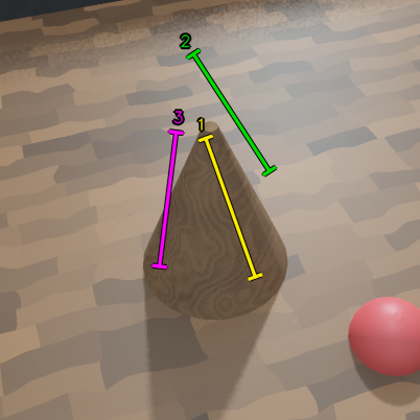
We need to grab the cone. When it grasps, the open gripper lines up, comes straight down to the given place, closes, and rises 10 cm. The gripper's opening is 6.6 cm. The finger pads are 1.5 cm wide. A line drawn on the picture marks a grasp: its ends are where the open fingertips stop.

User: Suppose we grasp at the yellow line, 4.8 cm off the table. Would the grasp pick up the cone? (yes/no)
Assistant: yes
